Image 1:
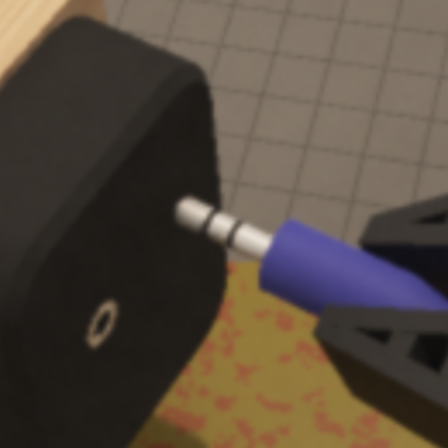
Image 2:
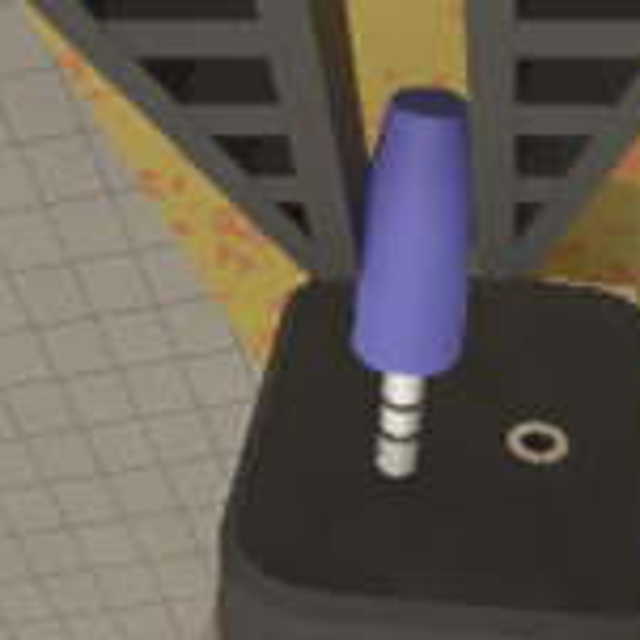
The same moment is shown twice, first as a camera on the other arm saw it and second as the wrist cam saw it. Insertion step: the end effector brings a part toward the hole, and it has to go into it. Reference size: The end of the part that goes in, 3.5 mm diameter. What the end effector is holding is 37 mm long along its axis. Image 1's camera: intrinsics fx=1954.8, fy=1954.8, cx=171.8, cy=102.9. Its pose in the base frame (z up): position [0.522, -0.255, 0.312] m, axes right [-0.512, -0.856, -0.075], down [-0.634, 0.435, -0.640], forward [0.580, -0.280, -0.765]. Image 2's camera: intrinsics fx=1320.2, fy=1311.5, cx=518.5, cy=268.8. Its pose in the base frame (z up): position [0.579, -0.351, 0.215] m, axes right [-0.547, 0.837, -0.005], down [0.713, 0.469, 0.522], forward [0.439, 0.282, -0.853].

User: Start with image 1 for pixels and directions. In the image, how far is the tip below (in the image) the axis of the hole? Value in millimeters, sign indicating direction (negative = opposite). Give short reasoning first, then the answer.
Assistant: Tip at (179, 208), hole at (102, 323)
Gap along the axis ≈ 3.5 mm
Pushed straight in, it lands at (155, 197)
Its miss has a component of 137.0 px toward the top of the picture
Scale that way ≈ 8.1 px/mm
Offset = 137.0 / 8.1 = 16.9 mm
Final answer: -16.9
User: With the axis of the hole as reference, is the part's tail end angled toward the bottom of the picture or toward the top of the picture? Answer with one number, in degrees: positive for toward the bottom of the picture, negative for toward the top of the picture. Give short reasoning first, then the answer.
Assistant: Tip at (179, 208)
20 mm back along its center line: (321, 275)
If it were straight, that would be at (321, 275)
The difference has a component of 0.0 px toward the bottom of the picture
At about 8.41 px/mm, that's 0.0 / 8.41 = 0.0 mm
Its tail end leans asin(0.0 / 20) = 0° that way
Final answer: 0
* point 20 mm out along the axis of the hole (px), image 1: (239, 393)
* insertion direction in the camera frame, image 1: [-0.84, -0.37, 0.40]
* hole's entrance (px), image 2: (537, 442)
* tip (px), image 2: (396, 467)
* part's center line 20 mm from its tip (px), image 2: (412, 287)
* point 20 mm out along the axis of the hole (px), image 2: (564, 277)
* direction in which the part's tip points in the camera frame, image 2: [-0.12, 0.85, 0.52]
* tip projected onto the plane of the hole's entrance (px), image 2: (393, 495)
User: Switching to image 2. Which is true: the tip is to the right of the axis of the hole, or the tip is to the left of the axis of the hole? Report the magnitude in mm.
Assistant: 13.3 mm left
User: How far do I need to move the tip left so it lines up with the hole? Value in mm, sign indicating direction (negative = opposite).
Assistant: -13.3
